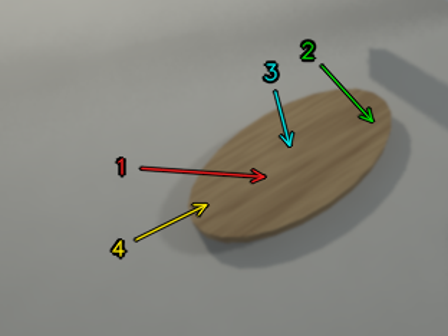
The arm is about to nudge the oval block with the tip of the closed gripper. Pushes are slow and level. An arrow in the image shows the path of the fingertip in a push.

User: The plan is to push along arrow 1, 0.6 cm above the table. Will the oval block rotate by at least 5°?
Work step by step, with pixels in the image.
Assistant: The push goes from (141, 168) to (263, 176).
In the image, it goes mostly right.
The center of mass is at (295, 160).
The push's line passes below the center of mass.
Pushing right, below the center of mass, turns it counterclockwise.
Answer: Yes.
